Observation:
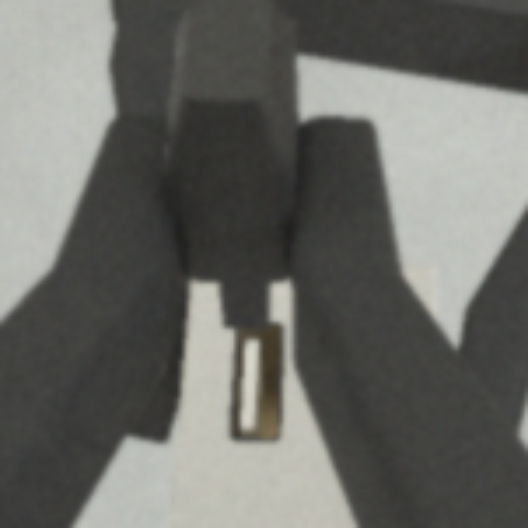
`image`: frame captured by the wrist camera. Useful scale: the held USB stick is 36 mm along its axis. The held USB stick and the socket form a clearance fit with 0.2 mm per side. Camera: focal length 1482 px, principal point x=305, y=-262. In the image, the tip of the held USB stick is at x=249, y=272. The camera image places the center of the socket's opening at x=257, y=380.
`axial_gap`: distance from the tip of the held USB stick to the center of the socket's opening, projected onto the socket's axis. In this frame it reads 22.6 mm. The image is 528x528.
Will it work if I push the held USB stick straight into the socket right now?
Yes. It's lined up and straight, so push it straight in.
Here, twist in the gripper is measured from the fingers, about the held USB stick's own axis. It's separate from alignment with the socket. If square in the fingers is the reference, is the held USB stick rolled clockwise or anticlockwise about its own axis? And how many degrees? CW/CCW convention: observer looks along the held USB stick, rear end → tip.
0°
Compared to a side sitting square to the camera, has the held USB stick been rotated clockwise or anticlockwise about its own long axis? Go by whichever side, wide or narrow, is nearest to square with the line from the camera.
clockwise
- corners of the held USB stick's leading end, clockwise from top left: x=230, y=216, x=275, y=217, x=269, y=331, x=222, y=330
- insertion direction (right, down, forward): [0.02, 0.75, 0.66]
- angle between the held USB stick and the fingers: 73°
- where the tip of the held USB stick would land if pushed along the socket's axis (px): x=258, y=379
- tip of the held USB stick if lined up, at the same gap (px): x=249, y=273
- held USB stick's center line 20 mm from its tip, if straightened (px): x=240, y=157
